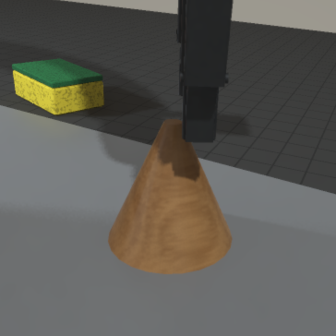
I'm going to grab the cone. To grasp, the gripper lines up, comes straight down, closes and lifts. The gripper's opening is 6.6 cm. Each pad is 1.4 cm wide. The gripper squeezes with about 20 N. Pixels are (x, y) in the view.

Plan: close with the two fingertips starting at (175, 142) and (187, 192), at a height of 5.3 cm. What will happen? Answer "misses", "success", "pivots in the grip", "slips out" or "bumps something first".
success
